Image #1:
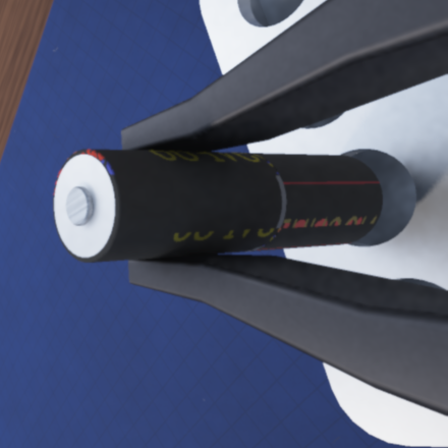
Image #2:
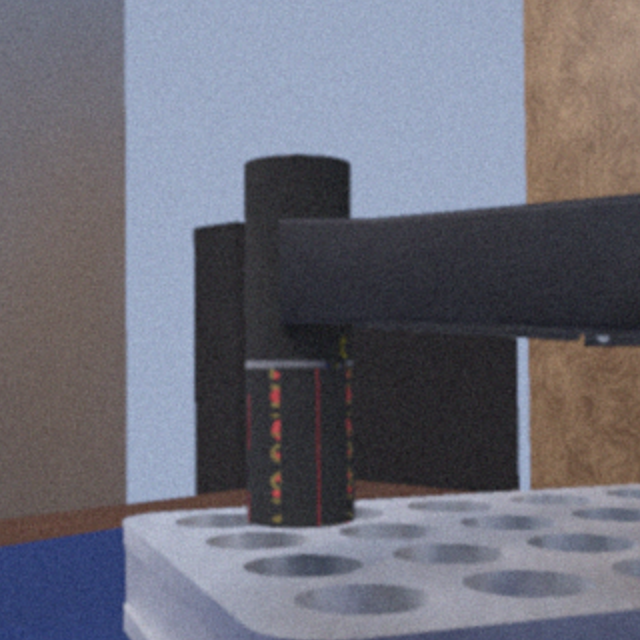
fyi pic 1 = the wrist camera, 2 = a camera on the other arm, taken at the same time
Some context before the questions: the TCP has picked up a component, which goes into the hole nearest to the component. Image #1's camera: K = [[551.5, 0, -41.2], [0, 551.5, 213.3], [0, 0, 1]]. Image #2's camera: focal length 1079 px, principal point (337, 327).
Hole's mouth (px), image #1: (360, 197)
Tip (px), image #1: (334, 200)
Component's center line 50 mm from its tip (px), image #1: (166, 204)
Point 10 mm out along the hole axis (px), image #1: (332, 198)
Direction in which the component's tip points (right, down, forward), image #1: [0.92, -0.03, 0.38]
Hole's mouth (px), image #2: (303, 565)
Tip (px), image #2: (301, 521)
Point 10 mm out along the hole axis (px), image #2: (302, 513)
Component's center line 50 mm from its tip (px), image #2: (298, 264)
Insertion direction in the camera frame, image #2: [0.01, 1.00, -0.03]
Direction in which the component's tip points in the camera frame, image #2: [0.01, 1.00, -0.03]
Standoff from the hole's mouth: 8.6 mm
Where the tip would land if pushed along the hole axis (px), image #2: (301, 565)
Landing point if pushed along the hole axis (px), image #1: (358, 199)
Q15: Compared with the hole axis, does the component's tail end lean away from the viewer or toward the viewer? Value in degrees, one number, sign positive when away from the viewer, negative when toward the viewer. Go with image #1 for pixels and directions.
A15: 0.2
